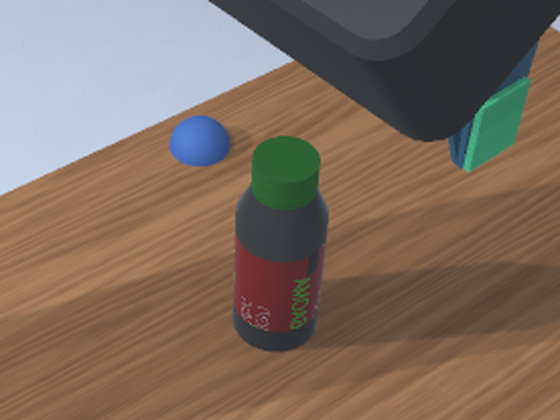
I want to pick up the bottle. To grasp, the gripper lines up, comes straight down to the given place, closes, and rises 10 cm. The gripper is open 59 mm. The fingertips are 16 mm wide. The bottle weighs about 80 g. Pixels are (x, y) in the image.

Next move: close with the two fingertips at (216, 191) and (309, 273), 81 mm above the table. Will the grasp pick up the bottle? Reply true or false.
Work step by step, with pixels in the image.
Way in: clear.
The fingers overlap it by 23 mm from their tips.
They only catch its edge, so the first finger pushes it aside.
Answer: false
